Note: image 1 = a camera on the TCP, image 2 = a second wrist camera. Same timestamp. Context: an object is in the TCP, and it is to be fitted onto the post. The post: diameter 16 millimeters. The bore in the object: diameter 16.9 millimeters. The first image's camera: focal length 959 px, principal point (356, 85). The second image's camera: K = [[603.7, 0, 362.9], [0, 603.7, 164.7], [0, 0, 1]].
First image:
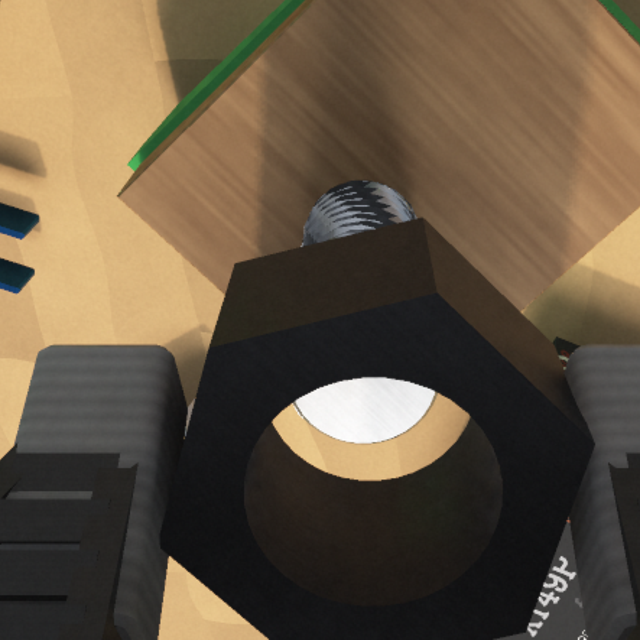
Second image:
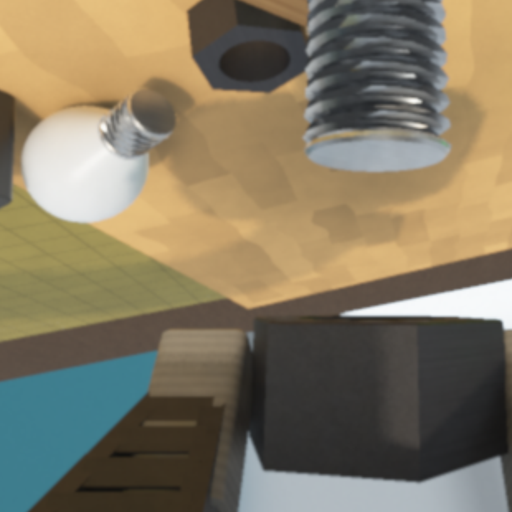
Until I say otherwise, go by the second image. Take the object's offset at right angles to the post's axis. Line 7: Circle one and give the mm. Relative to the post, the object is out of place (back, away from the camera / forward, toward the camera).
Back, away from the camera, 8.8 mm

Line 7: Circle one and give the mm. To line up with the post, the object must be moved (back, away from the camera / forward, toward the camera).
Forward, toward the camera, 8.8 mm

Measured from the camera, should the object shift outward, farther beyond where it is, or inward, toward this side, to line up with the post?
Inward
